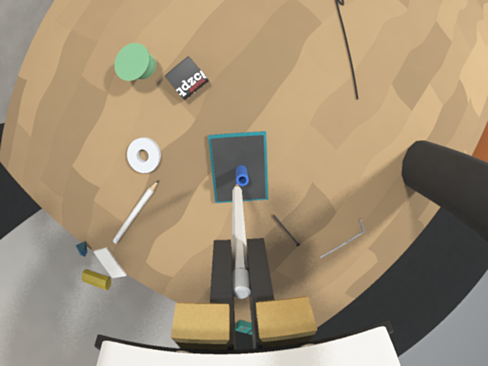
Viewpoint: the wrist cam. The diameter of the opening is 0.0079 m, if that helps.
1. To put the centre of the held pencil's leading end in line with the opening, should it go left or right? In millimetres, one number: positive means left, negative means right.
-5.2
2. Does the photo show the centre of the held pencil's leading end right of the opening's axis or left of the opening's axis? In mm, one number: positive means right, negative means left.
-5.2
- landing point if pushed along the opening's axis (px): (236, 180)
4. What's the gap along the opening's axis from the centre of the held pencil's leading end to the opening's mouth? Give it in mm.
Hard to tell at this size: about 0 to 18 mm. A closer look would help.
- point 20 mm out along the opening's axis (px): (243, 188)
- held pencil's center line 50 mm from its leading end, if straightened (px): (237, 208)
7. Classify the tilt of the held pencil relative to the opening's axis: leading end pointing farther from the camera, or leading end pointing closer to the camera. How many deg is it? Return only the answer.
0°
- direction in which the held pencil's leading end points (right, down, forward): [-0.04, -0.34, 0.94]
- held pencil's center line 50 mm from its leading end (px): (237, 208)
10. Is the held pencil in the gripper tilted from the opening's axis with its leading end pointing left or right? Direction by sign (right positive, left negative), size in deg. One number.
0
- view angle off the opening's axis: 19°
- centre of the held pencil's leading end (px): (236, 183)
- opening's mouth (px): (242, 180)
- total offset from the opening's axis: 5.2 mm
